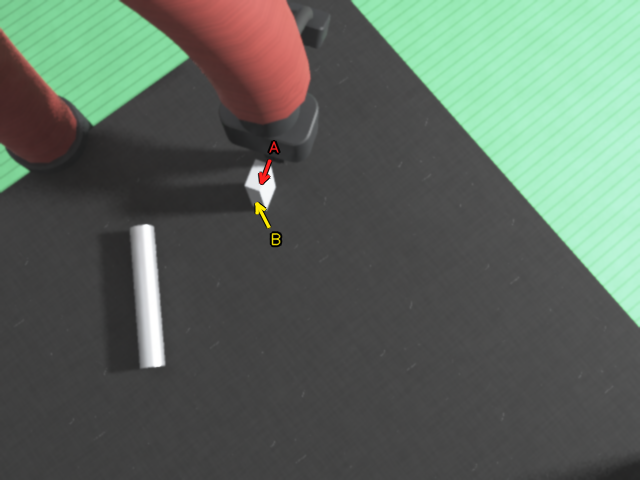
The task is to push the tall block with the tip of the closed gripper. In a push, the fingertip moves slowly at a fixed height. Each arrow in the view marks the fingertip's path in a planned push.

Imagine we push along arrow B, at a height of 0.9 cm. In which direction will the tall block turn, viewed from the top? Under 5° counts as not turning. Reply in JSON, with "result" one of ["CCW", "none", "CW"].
{"result": "CW"}

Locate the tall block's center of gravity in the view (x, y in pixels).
(261, 186)
